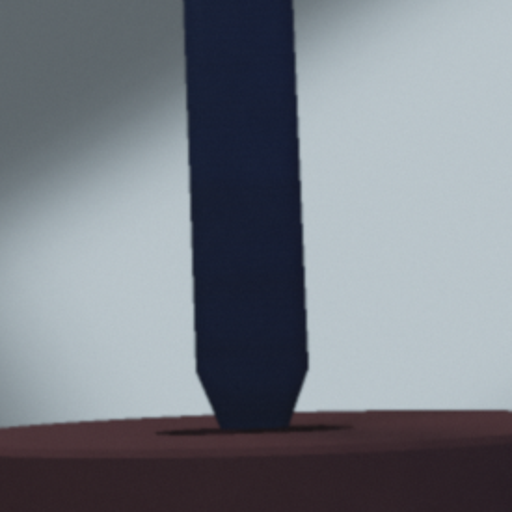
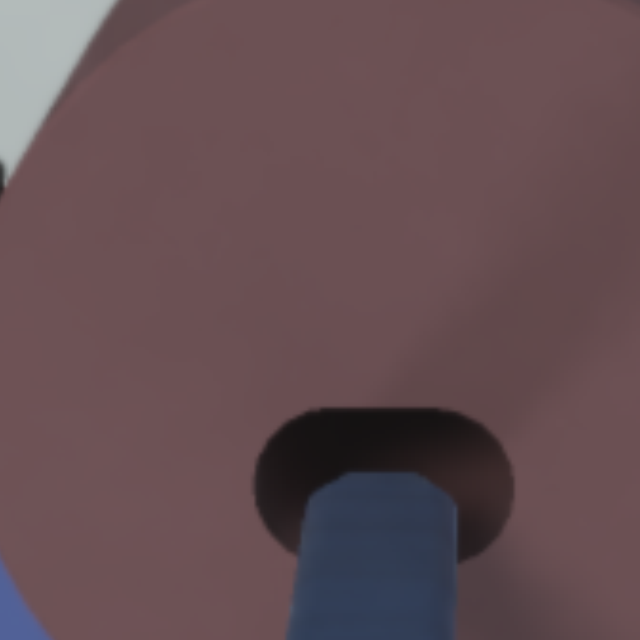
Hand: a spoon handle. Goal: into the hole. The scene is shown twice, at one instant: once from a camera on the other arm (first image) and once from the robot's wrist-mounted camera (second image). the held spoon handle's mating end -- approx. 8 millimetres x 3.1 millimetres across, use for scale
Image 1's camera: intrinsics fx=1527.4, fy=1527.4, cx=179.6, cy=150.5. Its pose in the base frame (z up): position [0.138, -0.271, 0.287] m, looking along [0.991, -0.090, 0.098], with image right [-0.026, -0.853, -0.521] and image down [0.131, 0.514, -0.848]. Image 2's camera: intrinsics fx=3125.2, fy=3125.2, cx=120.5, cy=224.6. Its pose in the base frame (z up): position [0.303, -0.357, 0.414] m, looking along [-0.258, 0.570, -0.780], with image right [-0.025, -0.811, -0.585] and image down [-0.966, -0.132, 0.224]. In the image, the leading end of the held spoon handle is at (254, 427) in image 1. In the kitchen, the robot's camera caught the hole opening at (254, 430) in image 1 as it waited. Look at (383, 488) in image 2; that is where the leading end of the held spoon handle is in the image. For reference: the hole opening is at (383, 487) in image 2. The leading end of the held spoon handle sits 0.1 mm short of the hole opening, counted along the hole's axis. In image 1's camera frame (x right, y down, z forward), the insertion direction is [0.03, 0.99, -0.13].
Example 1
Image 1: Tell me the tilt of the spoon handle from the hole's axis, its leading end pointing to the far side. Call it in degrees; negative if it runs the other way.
0

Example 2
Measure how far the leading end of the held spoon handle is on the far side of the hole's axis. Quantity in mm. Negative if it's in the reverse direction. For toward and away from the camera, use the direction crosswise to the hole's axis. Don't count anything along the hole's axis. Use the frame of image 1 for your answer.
0.0

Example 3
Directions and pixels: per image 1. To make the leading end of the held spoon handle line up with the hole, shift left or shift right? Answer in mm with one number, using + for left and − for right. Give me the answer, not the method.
0.0

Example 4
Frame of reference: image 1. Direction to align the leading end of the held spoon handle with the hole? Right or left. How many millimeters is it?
0.0 mm
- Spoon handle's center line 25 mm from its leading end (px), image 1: (241, 75)
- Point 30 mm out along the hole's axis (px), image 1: (238, 9)
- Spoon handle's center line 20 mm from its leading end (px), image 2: (371, 632)
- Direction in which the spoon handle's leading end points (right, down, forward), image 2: [0.11, -0.26, 0.96]
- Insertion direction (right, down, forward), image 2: [0.11, -0.26, 0.96]
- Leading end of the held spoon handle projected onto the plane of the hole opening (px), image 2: (383, 487)
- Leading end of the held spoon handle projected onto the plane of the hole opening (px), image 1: (254, 430)
